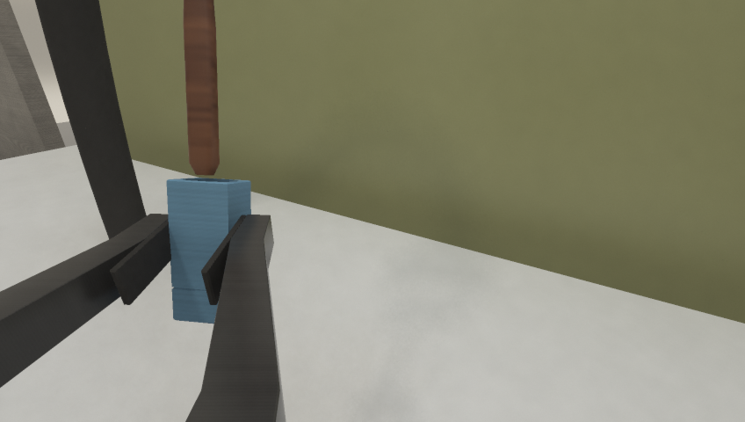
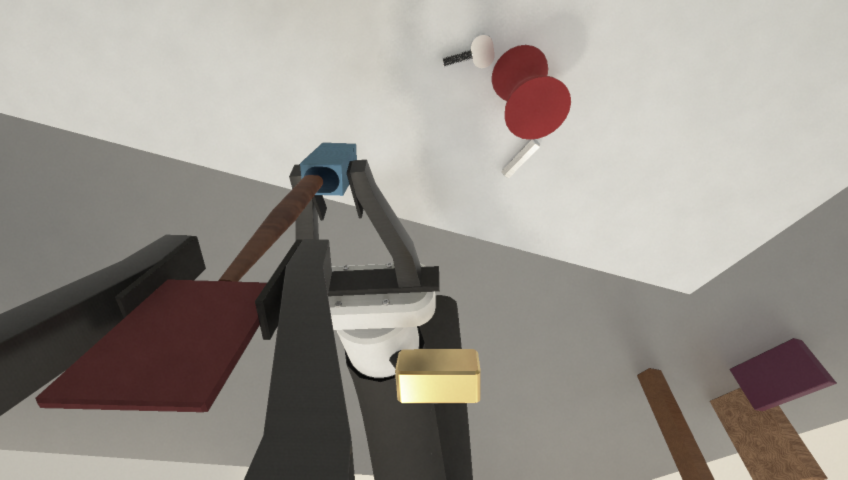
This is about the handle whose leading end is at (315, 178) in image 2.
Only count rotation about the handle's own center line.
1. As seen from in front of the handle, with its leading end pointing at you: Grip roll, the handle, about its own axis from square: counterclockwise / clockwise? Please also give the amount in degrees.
0°

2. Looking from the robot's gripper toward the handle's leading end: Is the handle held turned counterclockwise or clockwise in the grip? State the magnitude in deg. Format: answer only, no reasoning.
0°
